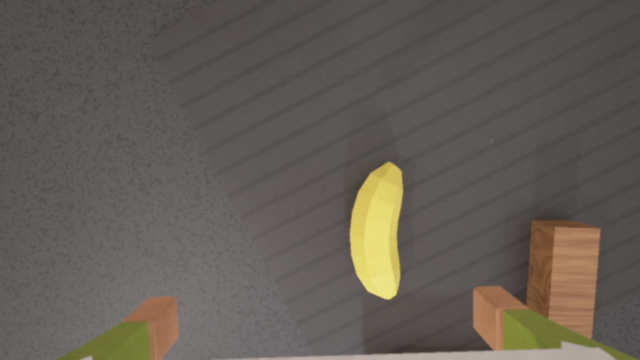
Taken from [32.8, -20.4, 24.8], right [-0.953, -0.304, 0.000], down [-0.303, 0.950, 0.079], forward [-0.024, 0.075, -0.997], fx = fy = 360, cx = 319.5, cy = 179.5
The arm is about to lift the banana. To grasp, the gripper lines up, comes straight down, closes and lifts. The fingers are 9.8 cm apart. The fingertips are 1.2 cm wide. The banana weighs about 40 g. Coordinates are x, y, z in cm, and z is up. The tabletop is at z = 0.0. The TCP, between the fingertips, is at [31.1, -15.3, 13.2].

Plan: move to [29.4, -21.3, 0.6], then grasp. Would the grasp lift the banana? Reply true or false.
false

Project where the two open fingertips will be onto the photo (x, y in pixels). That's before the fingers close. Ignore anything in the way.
[299, 156] and [445, 151]

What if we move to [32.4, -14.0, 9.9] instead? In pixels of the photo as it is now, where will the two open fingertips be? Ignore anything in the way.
[168, 301] and [398, 293]
